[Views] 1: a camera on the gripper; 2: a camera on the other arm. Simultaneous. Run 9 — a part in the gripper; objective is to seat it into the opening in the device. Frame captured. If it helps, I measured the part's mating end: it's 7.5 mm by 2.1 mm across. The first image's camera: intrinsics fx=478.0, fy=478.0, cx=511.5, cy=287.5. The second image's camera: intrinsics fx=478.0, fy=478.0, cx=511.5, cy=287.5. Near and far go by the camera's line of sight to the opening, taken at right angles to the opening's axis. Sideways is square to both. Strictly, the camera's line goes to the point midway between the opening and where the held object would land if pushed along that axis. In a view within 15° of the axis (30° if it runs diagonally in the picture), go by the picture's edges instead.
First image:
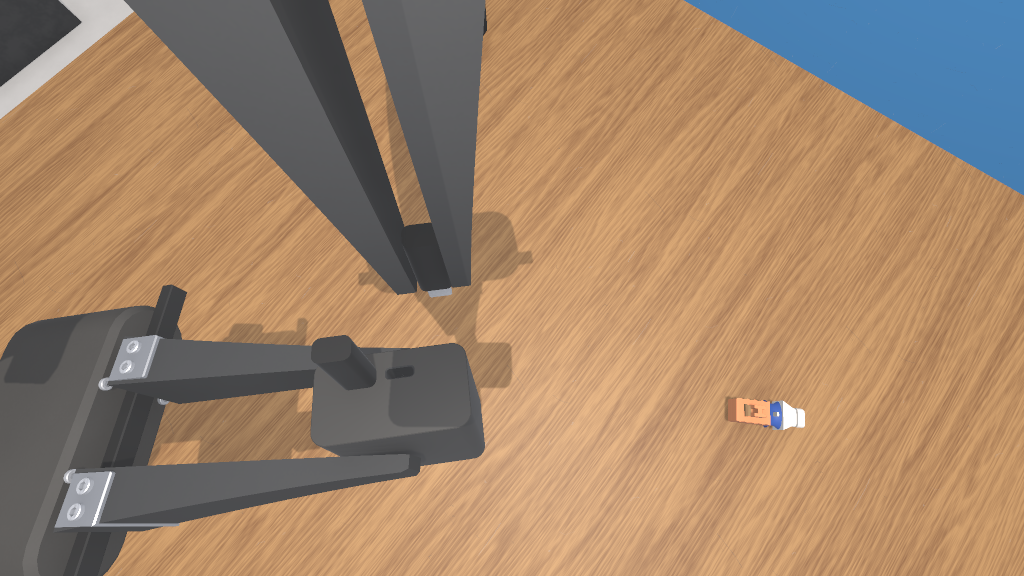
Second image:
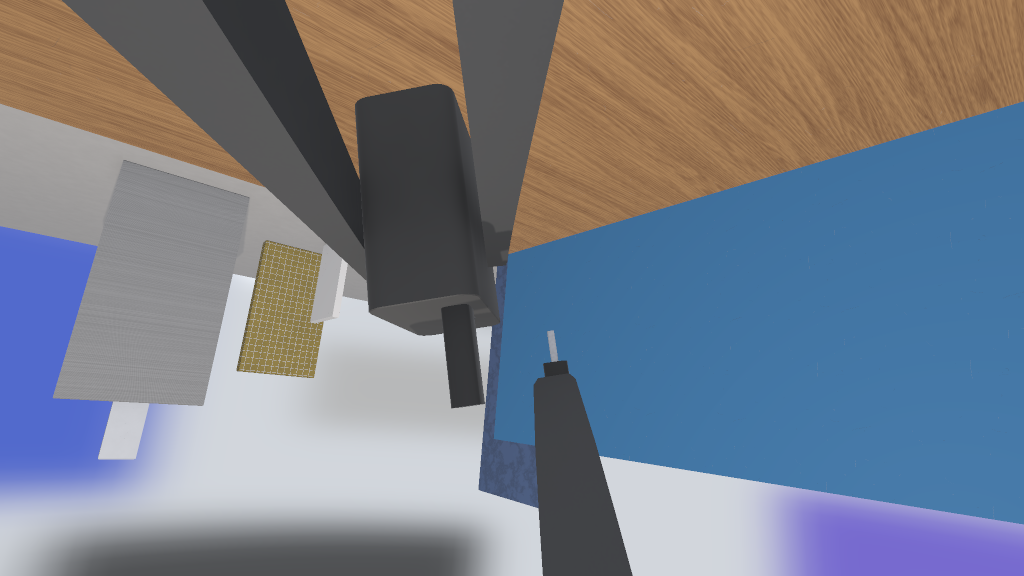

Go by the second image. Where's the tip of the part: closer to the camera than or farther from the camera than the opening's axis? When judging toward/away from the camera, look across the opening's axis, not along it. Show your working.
The second image: tip at (550, 332), opening at (467, 317)
The first image: tip at (440, 293), opening at (399, 372)
Let g be the gap along the axis, d the offset away from the second image's camera, and s the offset to the right in the second image
s ≈ 24.3 mm
In the second image it looks 7.9 mm out along the axis: 0.98 g + 0.19 d - 0.02 s = 7.9
In the first image it looks 25.1 mm across the axis (right is positive): 0.81 d + 0.59 s = 25.1
Solving: g = 6.0 mm, d = 13.3 mm
Answer: farther

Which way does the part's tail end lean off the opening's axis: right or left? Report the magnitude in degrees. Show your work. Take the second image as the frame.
Tip at (550, 332)
10 mm back along its center line: (555, 364)
If it were straight, that would be at (555, 364)
The difference has a component of 0.4 px left
At about 3.24 px/mm, that's 0.4 / 3.24 = 0.1 mm
Its tail end leans asin(0.1 / 10) = 1° that way, so its tip points right
Answer: left, 1 deg

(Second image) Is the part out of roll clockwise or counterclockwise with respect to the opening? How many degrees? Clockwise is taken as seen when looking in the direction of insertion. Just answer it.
0 deg

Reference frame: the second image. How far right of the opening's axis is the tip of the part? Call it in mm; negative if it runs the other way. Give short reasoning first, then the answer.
Tip at (550, 332), opening at (467, 317)
Gap along the axis ≈ 5.9 mm
Pushed straight in, it lands at (547, 314)
Its miss has a component of 80.2 px right
Scale that way ≈ 3.31 px/mm
Offset = 80.2 / 3.31 = 24.2 mm
Answer: +24.2
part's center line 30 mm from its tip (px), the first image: (424, 244)
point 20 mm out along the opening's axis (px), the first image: (383, 349)
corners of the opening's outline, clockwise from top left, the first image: (386, 369), (413, 365), (413, 375), (386, 378)
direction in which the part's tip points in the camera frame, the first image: [0.02, 0.46, 0.89]
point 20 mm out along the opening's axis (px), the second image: (475, 387)
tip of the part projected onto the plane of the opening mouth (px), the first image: (443, 301)
